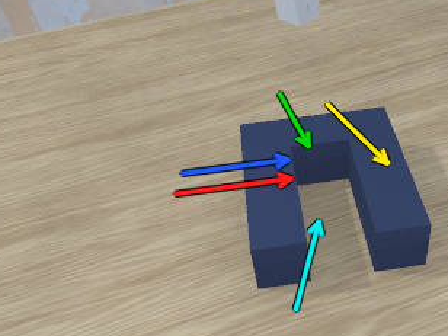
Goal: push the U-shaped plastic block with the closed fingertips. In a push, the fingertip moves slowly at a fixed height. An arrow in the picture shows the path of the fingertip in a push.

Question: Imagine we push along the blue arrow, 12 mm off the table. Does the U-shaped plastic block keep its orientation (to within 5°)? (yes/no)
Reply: no
